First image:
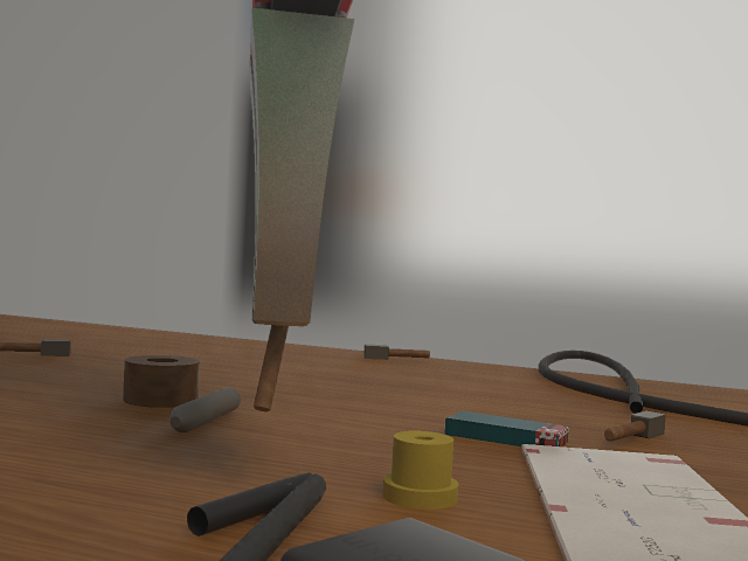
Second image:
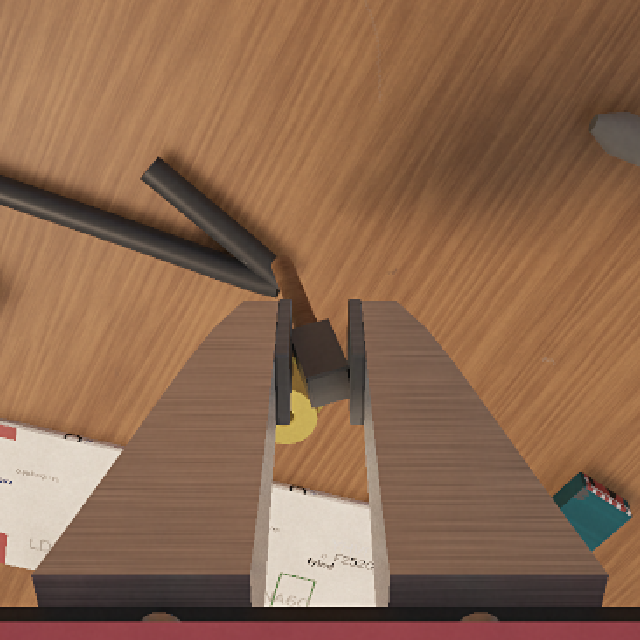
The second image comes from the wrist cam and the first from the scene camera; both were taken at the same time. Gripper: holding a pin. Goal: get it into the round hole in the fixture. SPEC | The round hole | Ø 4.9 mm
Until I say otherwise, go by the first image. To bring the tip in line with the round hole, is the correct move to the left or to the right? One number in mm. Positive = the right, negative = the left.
43.5
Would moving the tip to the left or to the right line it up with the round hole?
right
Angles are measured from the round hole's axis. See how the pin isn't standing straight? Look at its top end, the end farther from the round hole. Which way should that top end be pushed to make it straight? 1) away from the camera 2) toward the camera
2
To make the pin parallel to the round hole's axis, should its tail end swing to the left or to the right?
left
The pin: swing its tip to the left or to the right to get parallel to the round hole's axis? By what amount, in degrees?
right, 7°
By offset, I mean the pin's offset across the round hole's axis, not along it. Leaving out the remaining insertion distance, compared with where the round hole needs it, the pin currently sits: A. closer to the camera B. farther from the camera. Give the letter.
A
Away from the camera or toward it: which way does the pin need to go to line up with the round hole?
away
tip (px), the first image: [261, 410]
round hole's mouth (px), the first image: [423, 437]
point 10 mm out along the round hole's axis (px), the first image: [425, 400]
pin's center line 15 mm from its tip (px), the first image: [273, 355]
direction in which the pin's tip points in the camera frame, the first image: [-0.18, 0.94, -0.30]
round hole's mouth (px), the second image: [283, 416]
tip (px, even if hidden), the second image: [281, 263]
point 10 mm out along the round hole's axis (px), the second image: [279, 441]
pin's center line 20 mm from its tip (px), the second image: [303, 320]
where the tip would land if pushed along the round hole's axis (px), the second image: [284, 251]
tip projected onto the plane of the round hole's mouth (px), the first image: [260, 432]
